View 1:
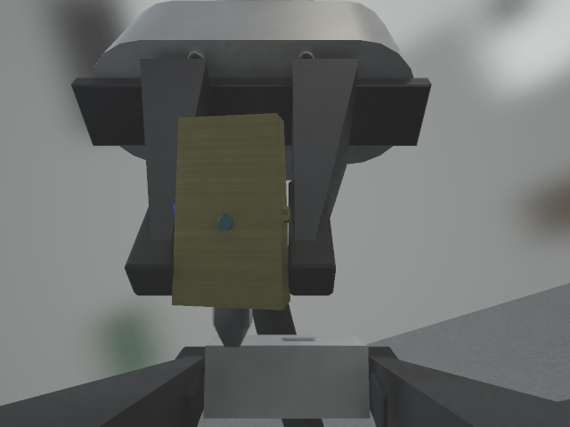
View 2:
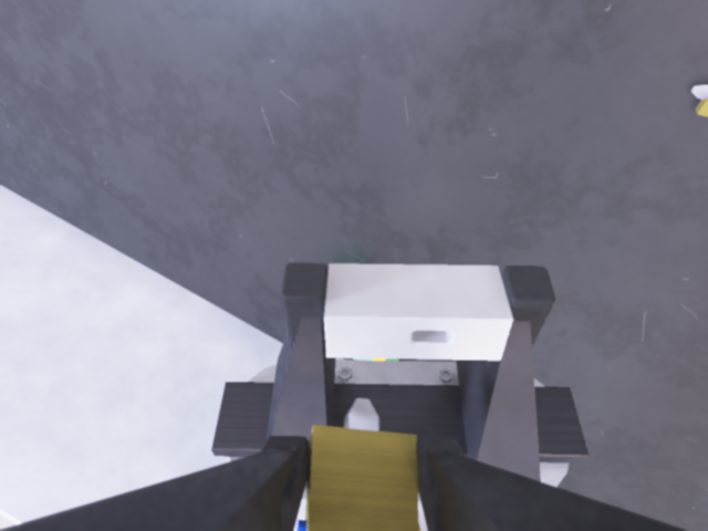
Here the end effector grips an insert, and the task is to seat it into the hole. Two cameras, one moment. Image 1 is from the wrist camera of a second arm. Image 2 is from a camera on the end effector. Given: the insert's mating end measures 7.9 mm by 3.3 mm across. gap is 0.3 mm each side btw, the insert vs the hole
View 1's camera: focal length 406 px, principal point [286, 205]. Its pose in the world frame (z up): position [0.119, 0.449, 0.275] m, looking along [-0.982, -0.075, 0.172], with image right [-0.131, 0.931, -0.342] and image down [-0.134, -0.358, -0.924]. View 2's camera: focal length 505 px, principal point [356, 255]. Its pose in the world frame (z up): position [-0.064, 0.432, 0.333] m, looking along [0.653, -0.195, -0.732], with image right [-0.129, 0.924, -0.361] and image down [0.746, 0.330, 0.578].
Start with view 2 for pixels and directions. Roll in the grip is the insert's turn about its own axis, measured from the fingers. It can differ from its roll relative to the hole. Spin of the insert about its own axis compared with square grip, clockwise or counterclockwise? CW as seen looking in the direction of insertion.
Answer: Clockwise
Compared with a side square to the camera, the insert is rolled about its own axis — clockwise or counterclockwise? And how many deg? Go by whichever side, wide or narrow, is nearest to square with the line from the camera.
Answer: 10.6° clockwise
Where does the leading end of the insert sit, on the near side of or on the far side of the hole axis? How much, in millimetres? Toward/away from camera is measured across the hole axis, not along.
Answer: 18 mm to the far side
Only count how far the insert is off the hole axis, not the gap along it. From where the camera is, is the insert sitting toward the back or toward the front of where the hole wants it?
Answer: back
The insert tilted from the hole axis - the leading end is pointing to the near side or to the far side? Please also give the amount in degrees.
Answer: 7.1° to the near side
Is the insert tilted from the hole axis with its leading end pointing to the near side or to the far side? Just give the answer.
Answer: Near side
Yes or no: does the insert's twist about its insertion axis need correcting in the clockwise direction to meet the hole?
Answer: No
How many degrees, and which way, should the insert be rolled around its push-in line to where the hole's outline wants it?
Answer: 10.6° counterclockwise.
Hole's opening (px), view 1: [299, 339]
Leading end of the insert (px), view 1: [232, 346]
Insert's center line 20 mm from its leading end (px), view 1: [232, 246]
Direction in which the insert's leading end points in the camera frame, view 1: [0.00, 1.00, -0.01]
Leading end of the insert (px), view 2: [362, 399]
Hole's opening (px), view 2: [432, 338]
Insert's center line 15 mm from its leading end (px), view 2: [361, 466]
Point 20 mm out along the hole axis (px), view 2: [442, 426]
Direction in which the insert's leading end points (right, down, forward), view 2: [0.02, -0.75, 0.67]
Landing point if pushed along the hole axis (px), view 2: [362, 391]
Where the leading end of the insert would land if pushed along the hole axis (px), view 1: [232, 357]
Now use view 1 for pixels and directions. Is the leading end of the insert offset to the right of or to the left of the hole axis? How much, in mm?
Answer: 15 mm left
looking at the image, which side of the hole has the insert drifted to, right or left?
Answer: left
